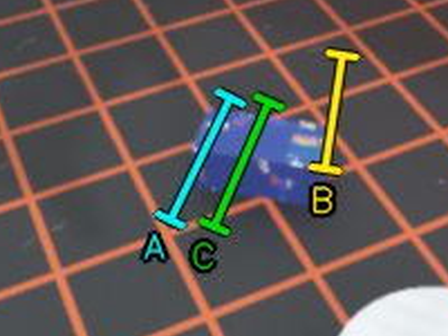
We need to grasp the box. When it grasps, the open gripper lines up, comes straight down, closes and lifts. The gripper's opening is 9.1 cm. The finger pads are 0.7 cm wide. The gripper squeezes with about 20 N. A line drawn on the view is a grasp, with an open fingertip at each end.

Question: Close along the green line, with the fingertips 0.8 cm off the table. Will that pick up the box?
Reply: Yes.
